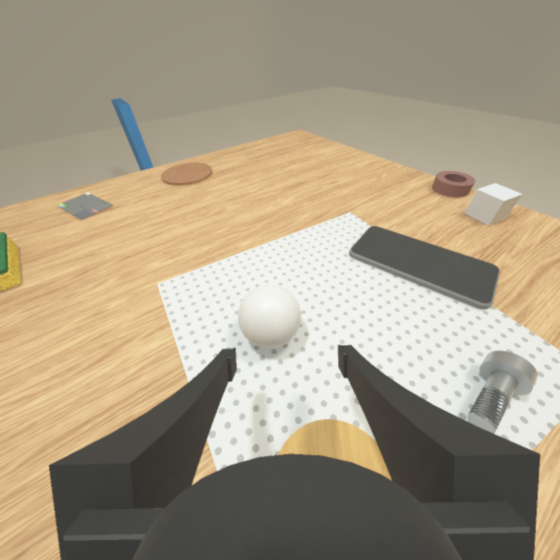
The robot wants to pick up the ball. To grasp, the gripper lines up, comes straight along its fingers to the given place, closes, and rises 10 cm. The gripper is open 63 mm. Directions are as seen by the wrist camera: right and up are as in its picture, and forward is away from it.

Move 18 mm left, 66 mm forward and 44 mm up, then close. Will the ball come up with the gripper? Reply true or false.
false

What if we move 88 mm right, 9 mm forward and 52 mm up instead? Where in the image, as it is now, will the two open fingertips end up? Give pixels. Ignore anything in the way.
(371, 276) and (467, 273)

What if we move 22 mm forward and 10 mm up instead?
(241, 335) and (330, 332)

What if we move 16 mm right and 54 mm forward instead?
(267, 338) and (342, 336)

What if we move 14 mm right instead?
(258, 358) and (359, 355)

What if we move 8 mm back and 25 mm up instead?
(234, 319) and (340, 316)

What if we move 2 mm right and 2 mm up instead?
(239, 355) and (340, 352)

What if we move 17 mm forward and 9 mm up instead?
(240, 338) and (332, 335)

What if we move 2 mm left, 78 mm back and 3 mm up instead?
(189, 423) and (387, 418)
